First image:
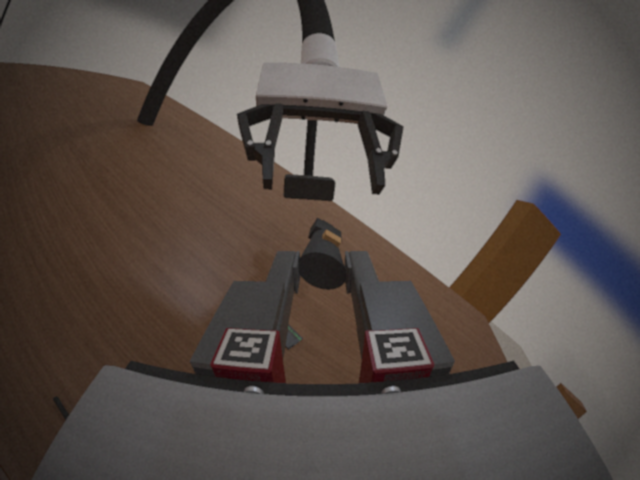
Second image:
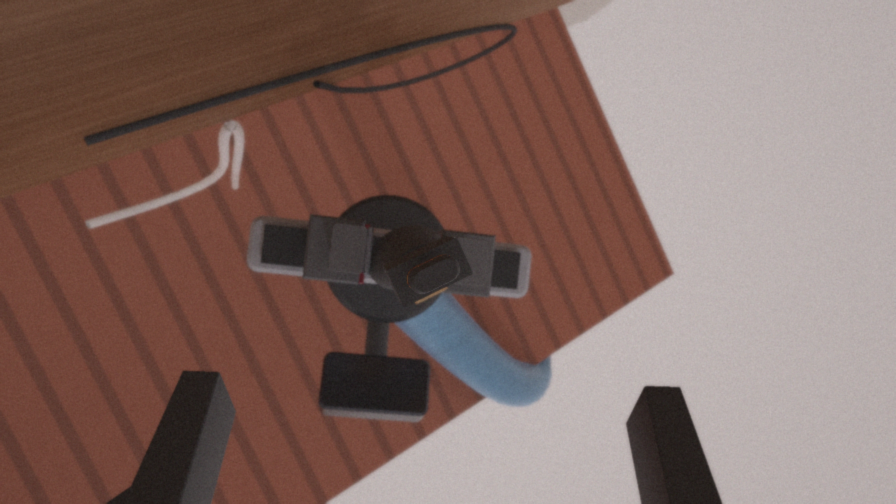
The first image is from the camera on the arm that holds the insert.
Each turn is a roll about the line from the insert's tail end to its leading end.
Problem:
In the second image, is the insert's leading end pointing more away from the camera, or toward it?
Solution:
Toward
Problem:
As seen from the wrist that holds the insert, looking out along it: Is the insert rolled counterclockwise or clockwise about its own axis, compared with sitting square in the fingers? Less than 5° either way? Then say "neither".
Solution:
Clockwise
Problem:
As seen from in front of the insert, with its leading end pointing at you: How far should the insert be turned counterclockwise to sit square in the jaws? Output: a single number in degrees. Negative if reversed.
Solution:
-32
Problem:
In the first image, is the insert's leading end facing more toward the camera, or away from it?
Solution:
Away
